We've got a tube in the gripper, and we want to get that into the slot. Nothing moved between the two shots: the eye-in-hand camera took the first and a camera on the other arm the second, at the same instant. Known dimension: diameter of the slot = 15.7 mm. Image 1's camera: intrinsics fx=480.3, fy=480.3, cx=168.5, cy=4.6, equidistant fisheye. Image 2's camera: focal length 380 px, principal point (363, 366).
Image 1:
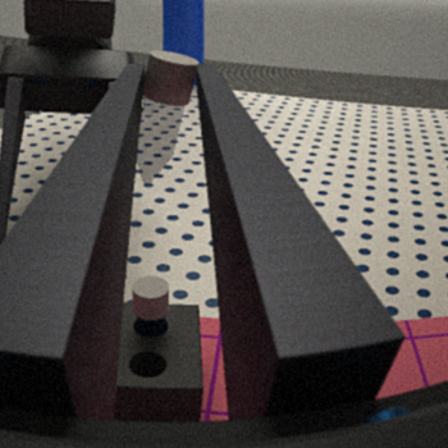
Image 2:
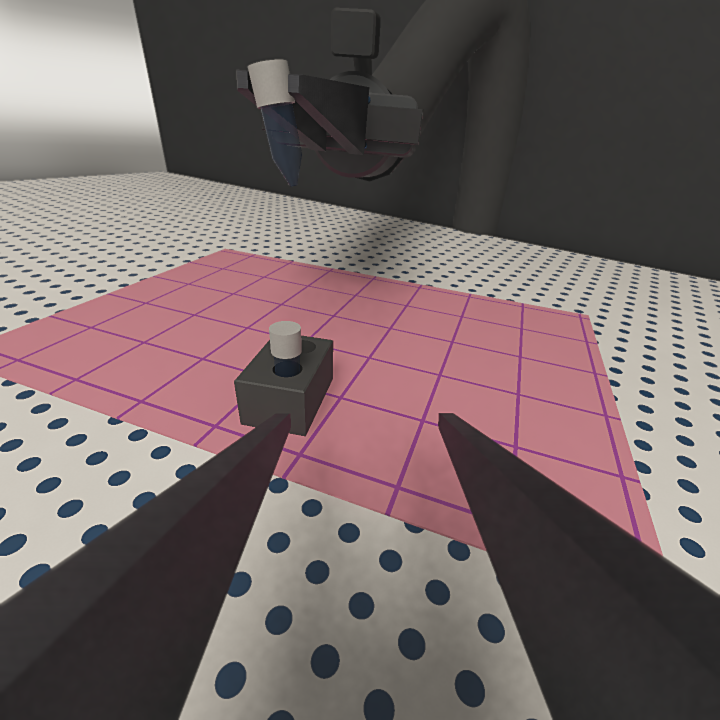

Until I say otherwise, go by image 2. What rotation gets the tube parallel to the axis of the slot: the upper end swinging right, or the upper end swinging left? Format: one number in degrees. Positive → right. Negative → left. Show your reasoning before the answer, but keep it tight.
Leading end at (293, 185)
30 mm back along its center line: (276, 105)
If it were straight, that would be at (290, 105)
The difference has a component of 14.1 px left
At about 2.5 px/mm, that's 14.1 / 2.5 = 5.6 mm
Its upper end leans asin(5.6 / 30) = 11° that way, so its leading end points right
So: 11
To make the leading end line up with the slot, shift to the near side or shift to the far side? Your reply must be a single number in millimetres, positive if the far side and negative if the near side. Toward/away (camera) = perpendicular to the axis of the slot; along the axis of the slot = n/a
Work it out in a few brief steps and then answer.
Image 2: leading end at (293, 185), slot at (302, 346)
Image 1: leading end at (146, 181), slot at (147, 364)
Let g be the gap along the axis, d the offset away from image 2's camera, and s the offset to the right in image 2
s ≈ -1.5 mm
In image 2 it looks 72.5 mm out along the axis: 0.86 g + 0.5 d = 72.5
In image 1 it looks 60.8 mm out along the axis: 0.66 g - 0.72 d - 0.21 s = 60.8
Solving: g = 86.9 mm, d = -4.4 mm
So: 4.4
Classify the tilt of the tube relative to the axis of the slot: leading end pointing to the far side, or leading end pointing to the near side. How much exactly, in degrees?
Near side, 3°
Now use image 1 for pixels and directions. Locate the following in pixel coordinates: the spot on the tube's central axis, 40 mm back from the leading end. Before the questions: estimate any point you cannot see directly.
(172, 68)
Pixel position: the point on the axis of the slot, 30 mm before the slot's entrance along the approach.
(147, 314)
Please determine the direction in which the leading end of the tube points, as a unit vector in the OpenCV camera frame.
[-0.21, 0.97, 0.09]
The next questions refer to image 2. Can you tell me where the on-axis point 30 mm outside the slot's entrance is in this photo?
(300, 298)
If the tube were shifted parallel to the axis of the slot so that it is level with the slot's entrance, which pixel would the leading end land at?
(300, 351)
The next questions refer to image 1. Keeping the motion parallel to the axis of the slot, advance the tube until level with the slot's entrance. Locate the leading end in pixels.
(147, 355)
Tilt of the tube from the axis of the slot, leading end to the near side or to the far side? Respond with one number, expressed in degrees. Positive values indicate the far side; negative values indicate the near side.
0
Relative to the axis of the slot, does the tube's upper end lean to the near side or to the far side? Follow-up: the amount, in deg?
0°
